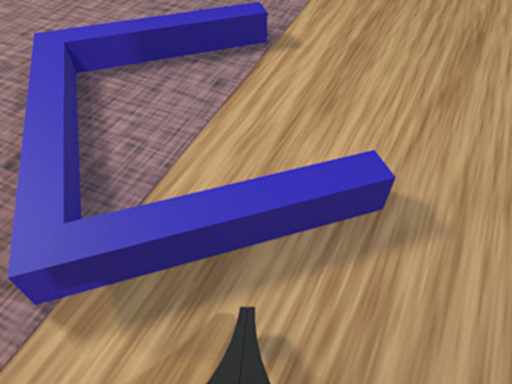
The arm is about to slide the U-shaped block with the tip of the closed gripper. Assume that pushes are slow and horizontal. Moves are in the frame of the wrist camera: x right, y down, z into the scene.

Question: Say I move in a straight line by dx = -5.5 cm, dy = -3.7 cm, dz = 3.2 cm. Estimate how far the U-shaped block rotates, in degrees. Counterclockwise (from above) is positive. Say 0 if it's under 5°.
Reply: -9

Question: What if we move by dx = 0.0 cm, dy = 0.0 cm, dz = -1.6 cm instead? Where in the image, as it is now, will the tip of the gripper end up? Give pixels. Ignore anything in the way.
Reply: [246, 334]

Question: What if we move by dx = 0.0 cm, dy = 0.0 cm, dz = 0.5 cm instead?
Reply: [247, 311]

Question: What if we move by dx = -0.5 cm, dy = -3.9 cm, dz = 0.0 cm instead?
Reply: [231, 197]

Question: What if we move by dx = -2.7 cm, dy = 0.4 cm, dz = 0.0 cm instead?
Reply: [166, 328]
